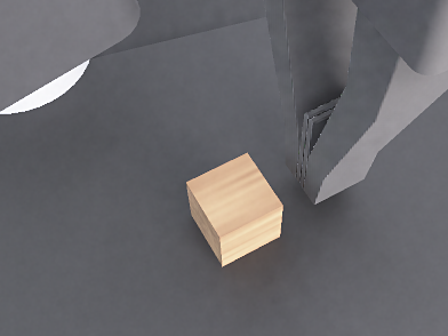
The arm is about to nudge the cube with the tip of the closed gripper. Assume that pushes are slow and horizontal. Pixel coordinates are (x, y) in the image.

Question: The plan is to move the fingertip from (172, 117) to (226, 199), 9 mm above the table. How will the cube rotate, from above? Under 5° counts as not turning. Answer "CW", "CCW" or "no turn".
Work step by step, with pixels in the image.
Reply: In the image, it goes mostly down.
The center of mass is at (234, 210).
The push's line passes through the center of mass.
Pushing down, through the center of mass, slides it with almost no turn.
Answer: no turn
